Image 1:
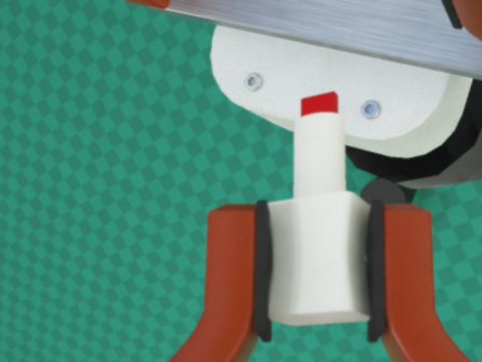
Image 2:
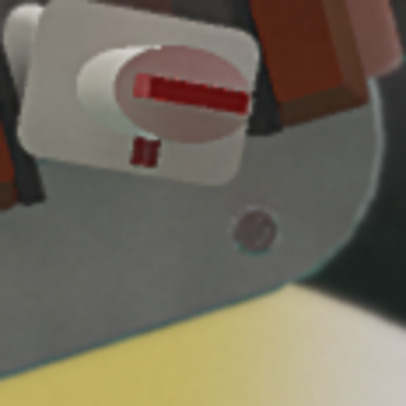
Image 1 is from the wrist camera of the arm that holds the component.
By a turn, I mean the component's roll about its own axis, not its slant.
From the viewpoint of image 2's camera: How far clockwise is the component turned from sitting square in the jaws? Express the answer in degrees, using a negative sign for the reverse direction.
26

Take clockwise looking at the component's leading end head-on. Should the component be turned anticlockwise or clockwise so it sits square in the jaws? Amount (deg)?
26 deg anticlockwise

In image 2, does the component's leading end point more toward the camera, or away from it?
Toward

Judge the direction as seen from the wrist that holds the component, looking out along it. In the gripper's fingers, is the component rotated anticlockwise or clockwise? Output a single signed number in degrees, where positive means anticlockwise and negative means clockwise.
26

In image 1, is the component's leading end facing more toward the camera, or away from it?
Away
